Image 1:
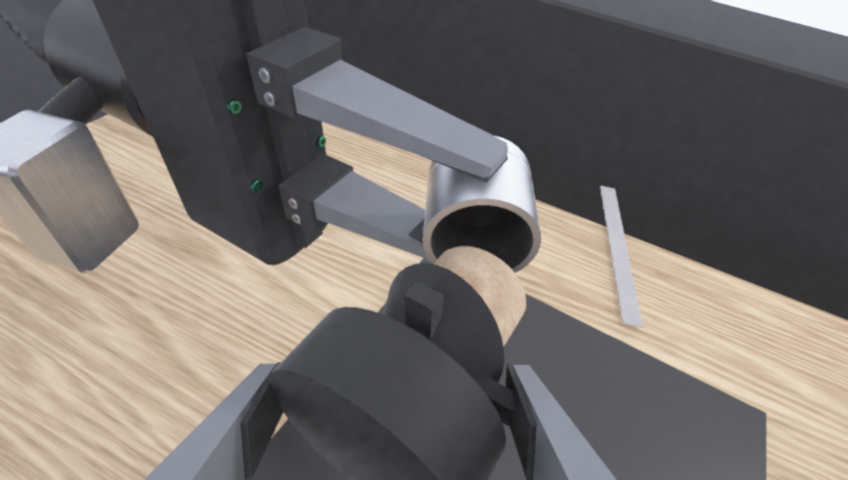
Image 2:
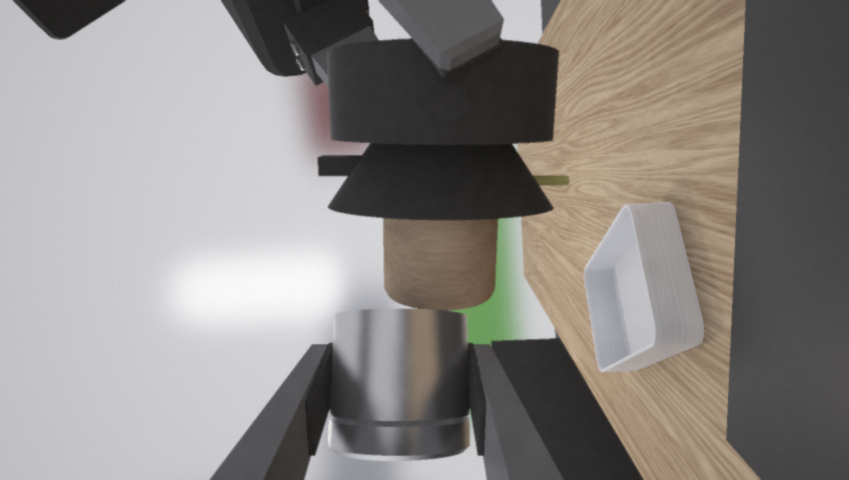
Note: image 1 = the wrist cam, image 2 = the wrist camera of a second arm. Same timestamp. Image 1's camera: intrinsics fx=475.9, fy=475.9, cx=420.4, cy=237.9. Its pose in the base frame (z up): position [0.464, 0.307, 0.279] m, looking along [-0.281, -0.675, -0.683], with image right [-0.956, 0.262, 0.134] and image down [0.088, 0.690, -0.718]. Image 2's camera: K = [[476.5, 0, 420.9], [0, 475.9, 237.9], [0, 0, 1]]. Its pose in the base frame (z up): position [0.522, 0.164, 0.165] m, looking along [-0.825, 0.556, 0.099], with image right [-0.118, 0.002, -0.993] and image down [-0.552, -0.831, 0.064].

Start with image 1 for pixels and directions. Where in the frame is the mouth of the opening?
(481, 243)
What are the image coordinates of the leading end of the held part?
(481, 283)
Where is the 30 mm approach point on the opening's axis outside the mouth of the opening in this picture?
(484, 328)
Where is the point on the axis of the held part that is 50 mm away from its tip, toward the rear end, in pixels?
(383, 420)
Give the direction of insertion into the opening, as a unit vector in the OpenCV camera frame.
[0.06, -0.71, 0.70]
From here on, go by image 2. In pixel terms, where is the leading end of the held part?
(439, 290)
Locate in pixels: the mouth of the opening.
(401, 316)
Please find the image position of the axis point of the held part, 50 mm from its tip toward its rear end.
(441, 97)
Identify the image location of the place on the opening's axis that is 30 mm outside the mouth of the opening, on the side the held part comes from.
(402, 208)
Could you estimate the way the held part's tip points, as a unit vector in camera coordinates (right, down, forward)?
[0.00, 0.97, 0.25]
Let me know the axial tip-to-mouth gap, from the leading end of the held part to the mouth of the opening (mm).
7.1 mm
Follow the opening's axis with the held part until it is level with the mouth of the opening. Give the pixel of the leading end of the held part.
(439, 316)
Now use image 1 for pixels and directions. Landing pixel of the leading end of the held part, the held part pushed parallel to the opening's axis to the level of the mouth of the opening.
(480, 266)
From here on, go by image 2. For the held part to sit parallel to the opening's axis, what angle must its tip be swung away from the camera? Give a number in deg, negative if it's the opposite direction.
-29
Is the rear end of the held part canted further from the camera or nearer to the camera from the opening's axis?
nearer
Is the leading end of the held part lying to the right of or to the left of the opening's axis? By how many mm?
right, 10.1 mm
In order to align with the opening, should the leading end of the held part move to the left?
yes
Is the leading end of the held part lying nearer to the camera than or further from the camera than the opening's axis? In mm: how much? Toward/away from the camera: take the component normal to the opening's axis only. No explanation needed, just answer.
further, 1.0 mm
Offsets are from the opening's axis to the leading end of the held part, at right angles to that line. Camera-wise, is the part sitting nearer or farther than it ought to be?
farther
